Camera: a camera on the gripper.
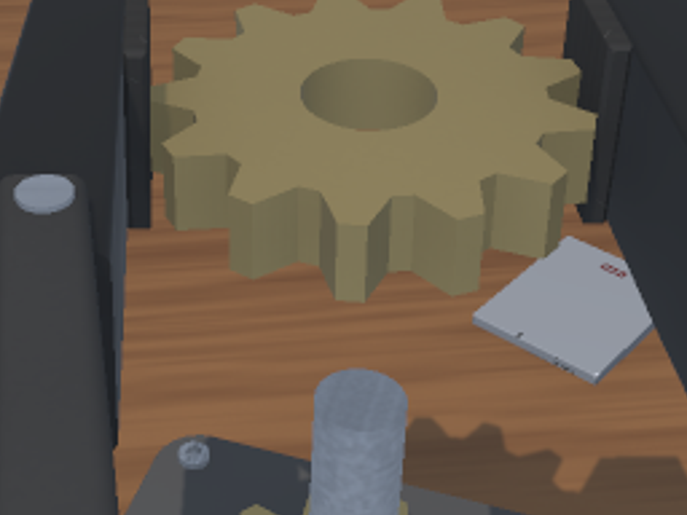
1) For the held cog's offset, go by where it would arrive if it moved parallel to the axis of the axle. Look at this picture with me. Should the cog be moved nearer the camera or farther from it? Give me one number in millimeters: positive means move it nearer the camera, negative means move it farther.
-1 mm
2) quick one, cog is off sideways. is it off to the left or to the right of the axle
to the left
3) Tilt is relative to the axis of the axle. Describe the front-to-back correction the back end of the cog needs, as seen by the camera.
Leaning away from the camera
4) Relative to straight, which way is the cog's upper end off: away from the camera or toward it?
Its upper end is off toward the camera.
